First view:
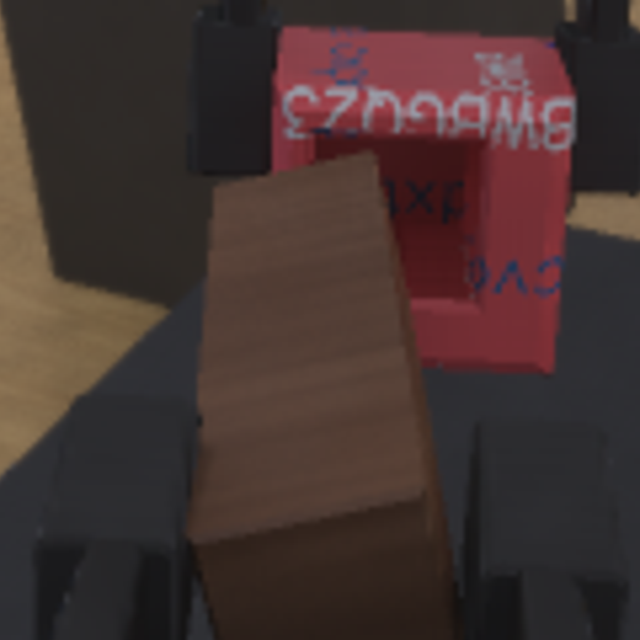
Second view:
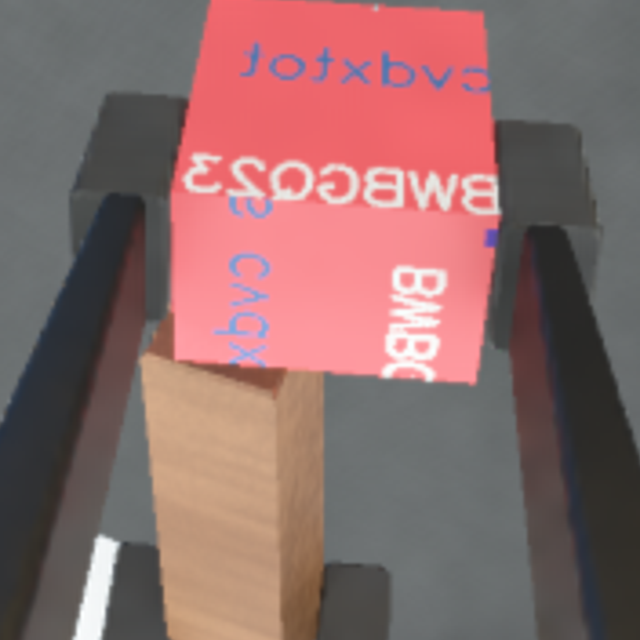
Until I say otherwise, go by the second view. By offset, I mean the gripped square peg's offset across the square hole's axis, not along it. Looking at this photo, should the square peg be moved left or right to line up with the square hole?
It should be moved right.

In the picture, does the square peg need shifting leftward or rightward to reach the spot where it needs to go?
It needs shifting rightward.

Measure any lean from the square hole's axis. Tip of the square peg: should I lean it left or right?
Right.
